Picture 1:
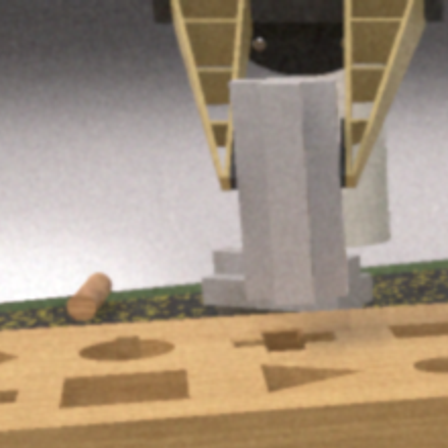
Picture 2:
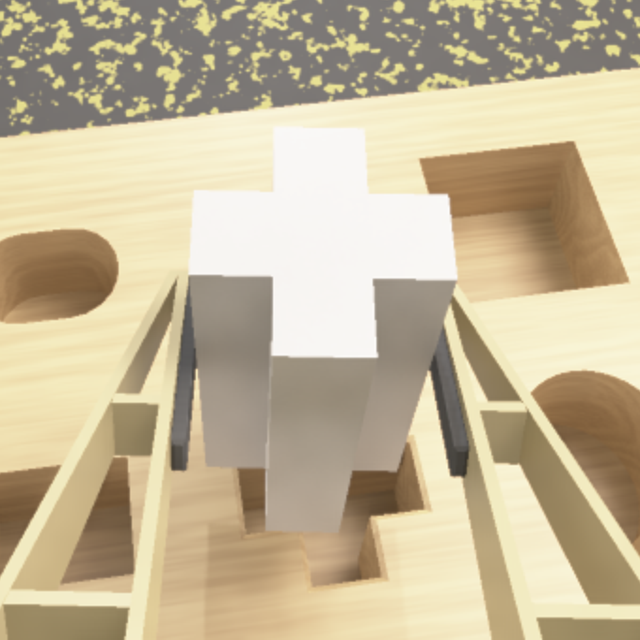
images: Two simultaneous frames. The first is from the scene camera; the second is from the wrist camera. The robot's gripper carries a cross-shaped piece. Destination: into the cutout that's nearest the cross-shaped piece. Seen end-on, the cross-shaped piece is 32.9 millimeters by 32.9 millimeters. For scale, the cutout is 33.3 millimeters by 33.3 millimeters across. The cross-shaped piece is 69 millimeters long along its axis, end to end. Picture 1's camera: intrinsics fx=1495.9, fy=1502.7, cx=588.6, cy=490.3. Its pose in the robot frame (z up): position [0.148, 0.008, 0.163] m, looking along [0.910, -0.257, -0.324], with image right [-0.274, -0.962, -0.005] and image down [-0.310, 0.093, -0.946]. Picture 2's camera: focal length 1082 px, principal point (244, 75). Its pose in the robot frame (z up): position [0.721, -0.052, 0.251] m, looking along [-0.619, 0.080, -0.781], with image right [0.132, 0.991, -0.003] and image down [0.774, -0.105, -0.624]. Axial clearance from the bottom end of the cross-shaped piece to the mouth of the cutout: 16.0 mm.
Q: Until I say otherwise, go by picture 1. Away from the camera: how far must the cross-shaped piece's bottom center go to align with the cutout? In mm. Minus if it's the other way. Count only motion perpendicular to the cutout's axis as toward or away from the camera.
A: 4.1

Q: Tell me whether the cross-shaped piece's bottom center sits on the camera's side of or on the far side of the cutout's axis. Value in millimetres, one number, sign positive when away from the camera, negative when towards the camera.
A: -4.1

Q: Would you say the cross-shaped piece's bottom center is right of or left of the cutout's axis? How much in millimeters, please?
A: right, 5.7 mm

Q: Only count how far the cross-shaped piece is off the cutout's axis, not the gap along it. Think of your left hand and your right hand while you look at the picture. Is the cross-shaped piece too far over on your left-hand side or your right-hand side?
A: It's too far over on the right-hand side.

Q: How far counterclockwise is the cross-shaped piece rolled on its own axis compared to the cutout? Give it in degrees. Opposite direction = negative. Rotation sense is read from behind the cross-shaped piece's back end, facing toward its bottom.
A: -9
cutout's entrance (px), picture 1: (283, 339)
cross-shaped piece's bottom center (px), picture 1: (297, 294)
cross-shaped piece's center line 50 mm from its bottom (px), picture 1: (287, 141)
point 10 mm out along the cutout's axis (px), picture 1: (281, 310)
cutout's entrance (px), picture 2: (330, 485)
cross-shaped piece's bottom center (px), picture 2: (300, 434)
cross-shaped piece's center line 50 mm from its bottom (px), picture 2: (314, 303)
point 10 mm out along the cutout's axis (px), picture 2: (333, 467)
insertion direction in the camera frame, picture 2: [0.00, 0.62, 0.78]
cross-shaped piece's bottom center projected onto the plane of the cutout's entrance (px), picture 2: (297, 465)
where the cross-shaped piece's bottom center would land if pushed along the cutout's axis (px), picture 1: (301, 341)
